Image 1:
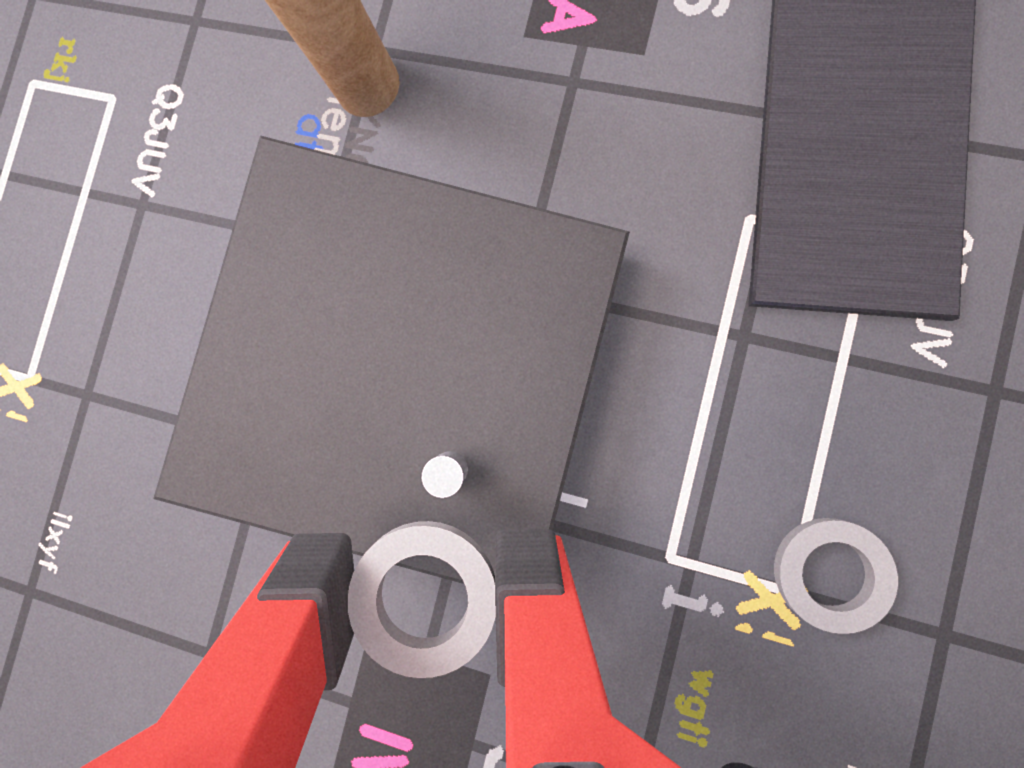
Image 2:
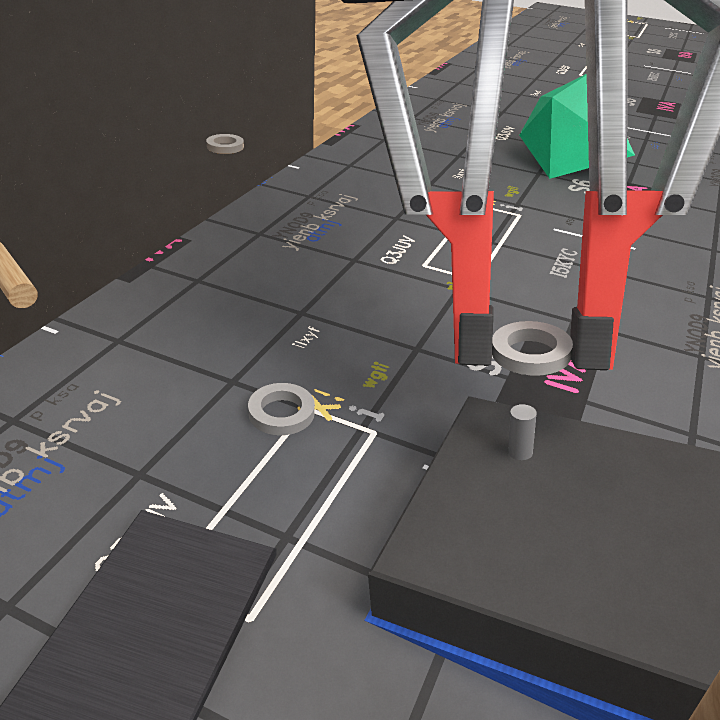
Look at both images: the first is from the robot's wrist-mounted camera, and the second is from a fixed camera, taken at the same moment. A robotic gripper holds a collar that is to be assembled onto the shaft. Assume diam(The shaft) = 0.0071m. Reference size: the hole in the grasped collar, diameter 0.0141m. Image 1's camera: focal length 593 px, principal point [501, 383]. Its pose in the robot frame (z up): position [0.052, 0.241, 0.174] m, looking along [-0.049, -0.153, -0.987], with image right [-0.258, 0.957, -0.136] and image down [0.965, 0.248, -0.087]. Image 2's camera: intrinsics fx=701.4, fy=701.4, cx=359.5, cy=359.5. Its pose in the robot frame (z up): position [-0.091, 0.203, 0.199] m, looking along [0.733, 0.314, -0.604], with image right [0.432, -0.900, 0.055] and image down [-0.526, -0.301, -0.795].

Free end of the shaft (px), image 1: [442, 476]
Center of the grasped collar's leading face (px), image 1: [426, 592]
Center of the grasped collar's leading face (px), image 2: [530, 353]
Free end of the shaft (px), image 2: [523, 412]
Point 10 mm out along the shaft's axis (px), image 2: [525, 383]
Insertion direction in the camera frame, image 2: [0.07, 0.83, 0.56]
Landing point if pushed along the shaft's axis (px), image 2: [529, 376]
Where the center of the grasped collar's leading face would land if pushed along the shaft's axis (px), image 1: [432, 578]
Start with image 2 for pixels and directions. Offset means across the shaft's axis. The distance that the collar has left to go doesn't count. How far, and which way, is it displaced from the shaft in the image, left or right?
0.7 mm right
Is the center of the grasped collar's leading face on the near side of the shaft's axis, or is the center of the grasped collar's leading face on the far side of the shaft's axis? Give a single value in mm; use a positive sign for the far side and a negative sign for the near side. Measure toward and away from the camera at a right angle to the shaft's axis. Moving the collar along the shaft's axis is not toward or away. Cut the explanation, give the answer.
17.7
